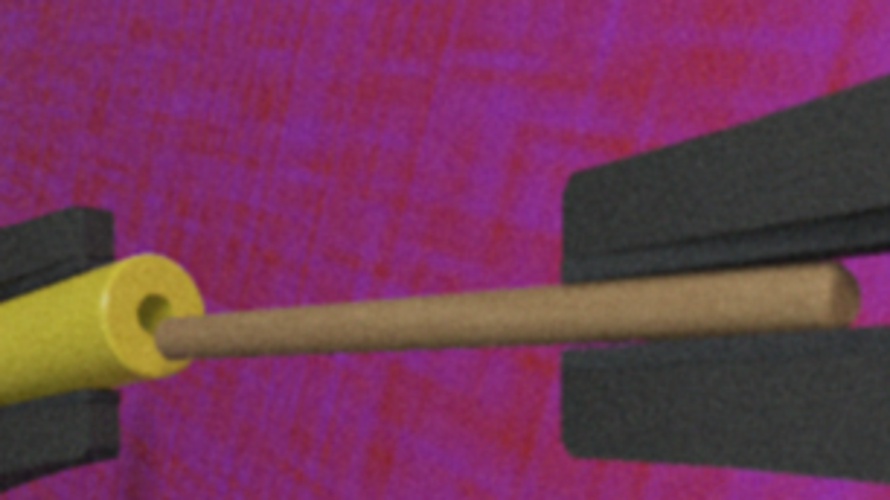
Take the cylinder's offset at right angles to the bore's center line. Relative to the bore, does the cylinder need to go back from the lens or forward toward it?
Back from the lens, 2.9 mm.

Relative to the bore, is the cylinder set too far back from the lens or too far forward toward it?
Too far forward toward the lens, 2.9 mm.

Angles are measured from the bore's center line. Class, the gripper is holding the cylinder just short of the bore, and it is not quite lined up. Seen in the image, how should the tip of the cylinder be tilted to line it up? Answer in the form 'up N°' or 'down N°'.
down 7°

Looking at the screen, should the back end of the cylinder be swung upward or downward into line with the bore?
upward

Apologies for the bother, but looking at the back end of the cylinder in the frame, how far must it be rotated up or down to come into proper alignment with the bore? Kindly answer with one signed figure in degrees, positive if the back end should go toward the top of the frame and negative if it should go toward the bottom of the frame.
+7°

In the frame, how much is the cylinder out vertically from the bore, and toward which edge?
2.8 mm, toward the bottom edge
